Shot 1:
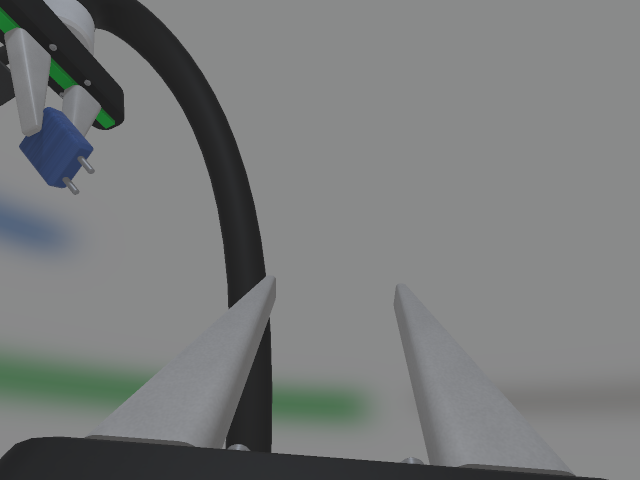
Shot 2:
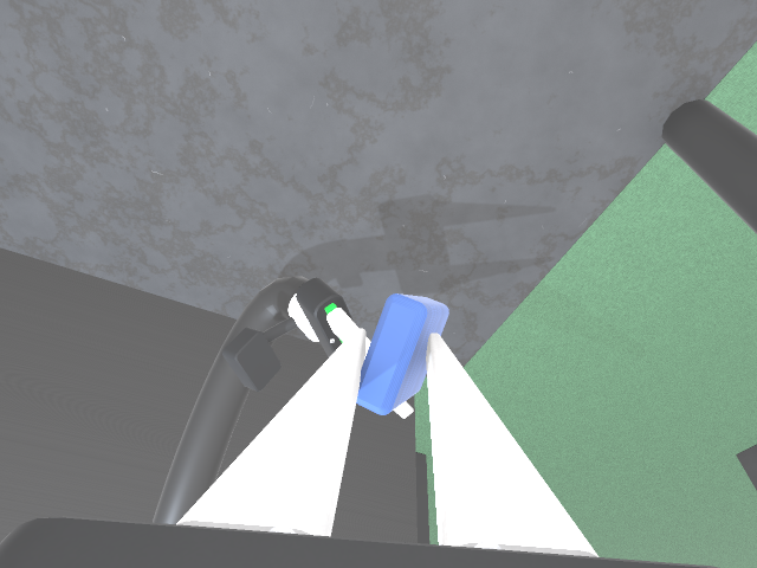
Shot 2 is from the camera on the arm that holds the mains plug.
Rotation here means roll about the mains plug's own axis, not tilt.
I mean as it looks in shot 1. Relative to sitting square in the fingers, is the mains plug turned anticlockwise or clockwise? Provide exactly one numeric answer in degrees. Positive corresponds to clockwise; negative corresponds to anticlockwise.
-17

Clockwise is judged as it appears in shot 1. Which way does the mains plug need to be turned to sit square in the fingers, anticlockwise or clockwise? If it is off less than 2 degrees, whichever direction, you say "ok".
clockwise
